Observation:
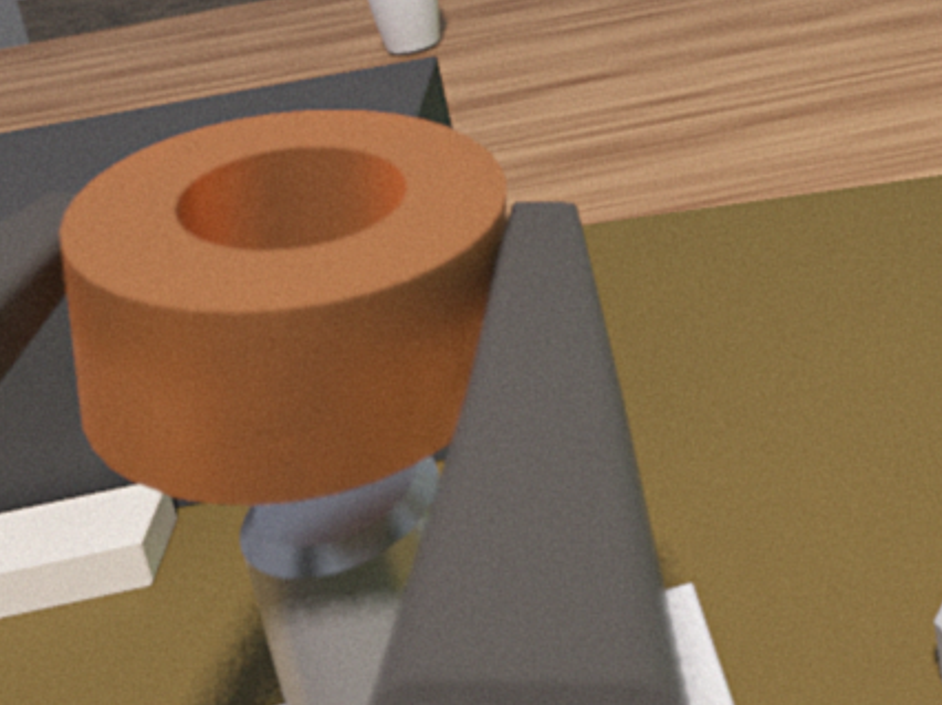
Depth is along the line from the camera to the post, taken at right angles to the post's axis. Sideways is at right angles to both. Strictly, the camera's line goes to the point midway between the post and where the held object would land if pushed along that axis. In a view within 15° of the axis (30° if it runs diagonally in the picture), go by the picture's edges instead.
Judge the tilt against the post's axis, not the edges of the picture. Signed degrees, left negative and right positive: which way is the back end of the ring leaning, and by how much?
+9°
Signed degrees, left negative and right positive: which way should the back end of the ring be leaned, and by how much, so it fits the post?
-9°
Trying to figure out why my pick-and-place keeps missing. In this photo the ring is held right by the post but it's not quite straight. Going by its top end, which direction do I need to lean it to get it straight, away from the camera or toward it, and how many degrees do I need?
Away from the camera, 5°
